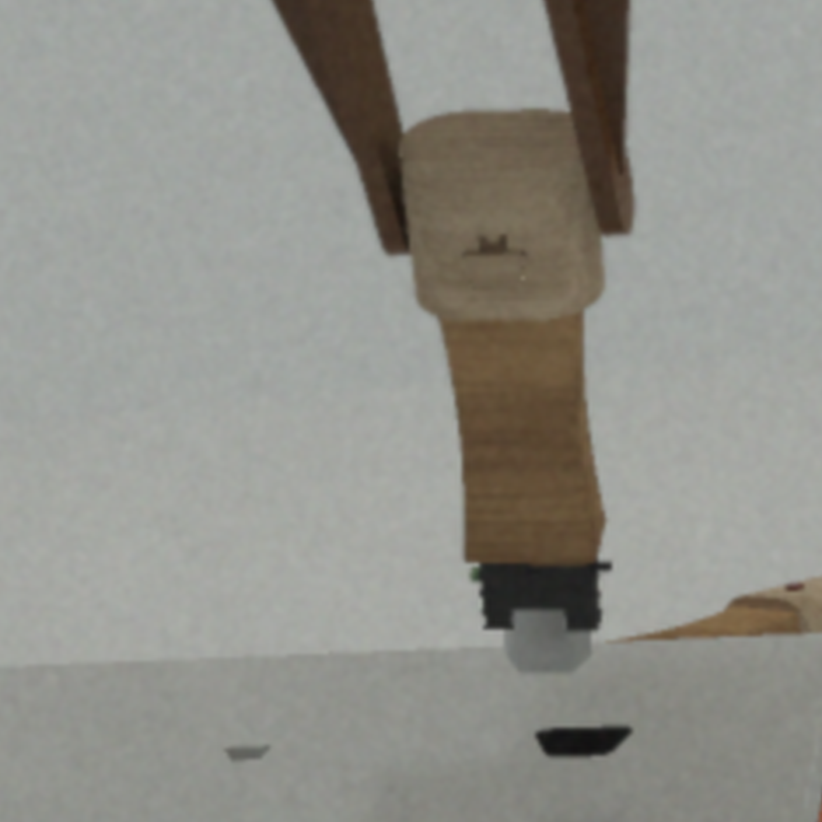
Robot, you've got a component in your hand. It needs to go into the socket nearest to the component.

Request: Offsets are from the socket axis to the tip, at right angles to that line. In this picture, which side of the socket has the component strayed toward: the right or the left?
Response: It has strayed toward the left.

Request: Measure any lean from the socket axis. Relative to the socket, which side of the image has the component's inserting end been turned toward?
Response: Left

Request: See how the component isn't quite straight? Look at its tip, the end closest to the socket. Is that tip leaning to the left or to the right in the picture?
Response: Left
